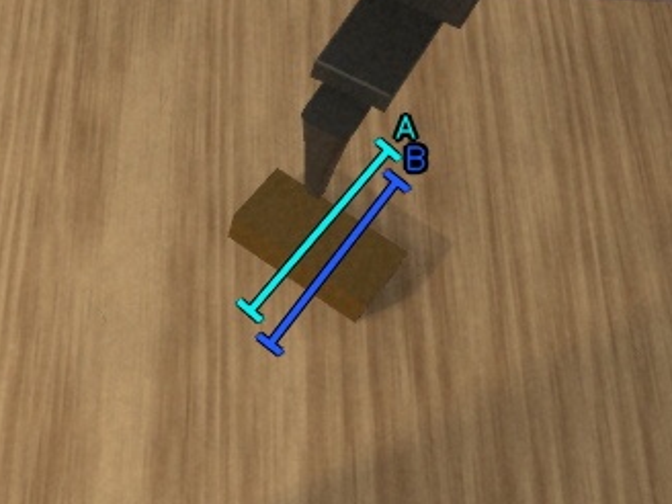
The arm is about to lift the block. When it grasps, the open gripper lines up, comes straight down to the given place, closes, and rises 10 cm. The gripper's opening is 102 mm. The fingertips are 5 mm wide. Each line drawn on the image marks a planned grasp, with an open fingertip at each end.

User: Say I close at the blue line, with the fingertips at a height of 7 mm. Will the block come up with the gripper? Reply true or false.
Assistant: true
